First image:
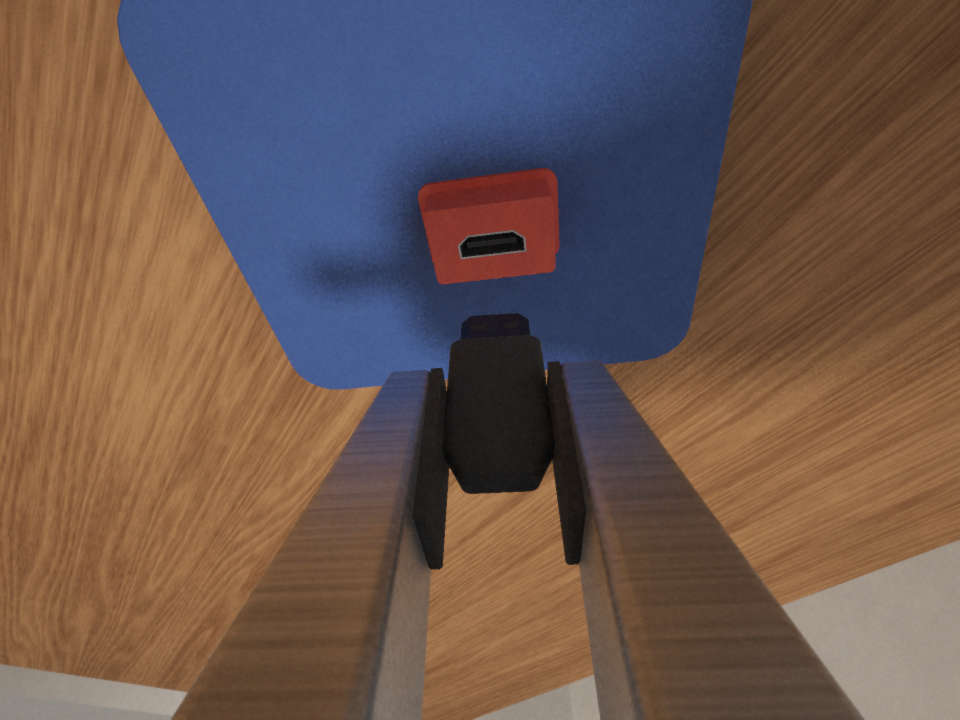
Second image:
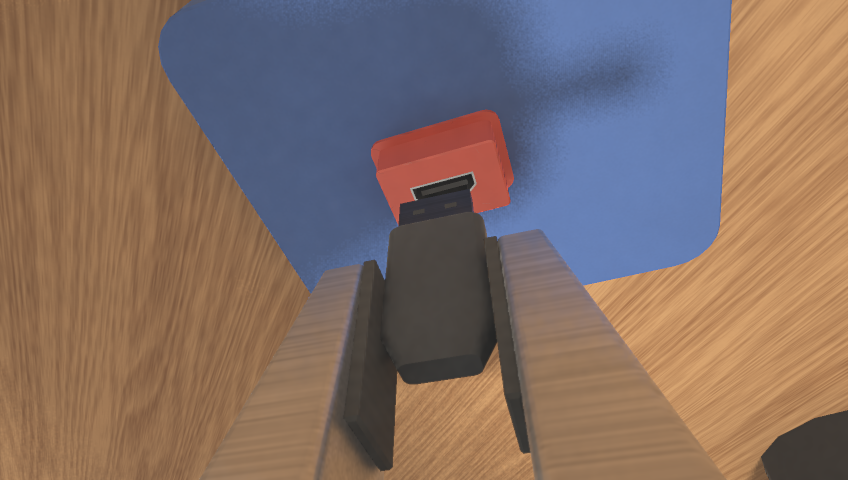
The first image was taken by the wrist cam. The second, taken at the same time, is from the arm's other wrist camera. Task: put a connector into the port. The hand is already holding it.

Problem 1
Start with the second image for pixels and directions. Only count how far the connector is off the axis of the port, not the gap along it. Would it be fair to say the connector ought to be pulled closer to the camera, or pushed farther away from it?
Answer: pushed

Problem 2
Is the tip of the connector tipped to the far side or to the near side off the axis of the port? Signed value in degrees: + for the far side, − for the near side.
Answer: 0

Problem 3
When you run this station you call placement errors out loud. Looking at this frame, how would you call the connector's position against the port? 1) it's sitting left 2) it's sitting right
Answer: 1

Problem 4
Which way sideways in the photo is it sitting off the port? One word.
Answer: left

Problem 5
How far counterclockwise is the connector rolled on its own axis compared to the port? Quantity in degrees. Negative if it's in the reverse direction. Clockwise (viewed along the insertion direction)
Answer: -3

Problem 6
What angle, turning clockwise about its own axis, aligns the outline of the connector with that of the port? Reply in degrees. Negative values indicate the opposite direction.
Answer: -3

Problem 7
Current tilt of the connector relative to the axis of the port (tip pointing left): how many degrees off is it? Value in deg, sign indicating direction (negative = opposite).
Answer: 0
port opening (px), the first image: (491, 244)
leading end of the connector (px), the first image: (494, 322)
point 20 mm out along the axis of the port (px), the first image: (493, 295)
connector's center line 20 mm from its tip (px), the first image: (497, 391)
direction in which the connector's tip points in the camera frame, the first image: [0.00, -0.67, 0.74]
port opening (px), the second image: (444, 189)
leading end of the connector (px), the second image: (437, 204)
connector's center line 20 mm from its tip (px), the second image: (438, 274)
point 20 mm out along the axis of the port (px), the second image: (446, 244)
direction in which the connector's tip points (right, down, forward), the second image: [0.01, -0.64, 0.77]
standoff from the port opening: 18 mm
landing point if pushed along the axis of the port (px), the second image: (436, 158)
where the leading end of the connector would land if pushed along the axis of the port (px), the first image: (493, 276)

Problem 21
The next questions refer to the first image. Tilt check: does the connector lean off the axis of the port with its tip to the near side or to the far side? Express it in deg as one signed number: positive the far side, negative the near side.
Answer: 0
